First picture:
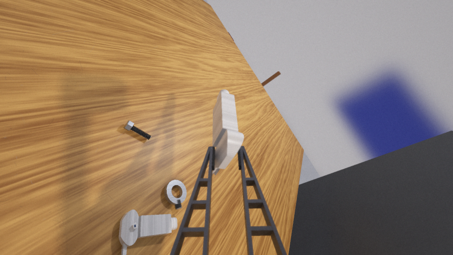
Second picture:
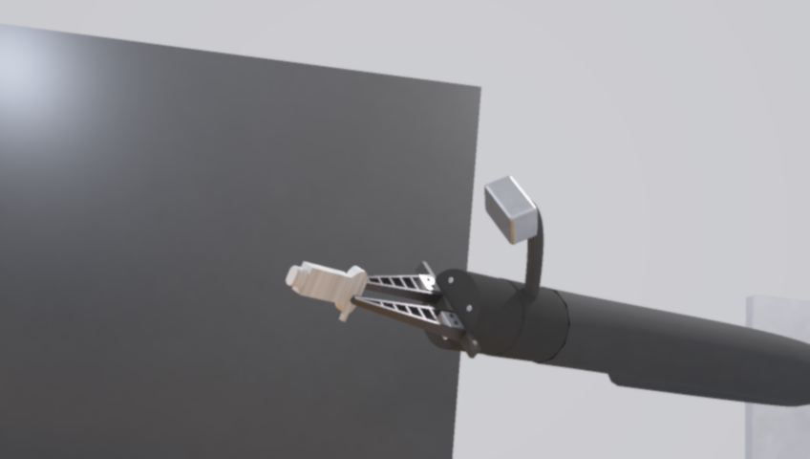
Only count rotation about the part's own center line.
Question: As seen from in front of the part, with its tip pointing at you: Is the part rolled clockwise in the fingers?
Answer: no

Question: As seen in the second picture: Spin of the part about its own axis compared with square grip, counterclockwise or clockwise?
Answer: counterclockwise

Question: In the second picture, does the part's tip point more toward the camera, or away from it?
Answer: toward
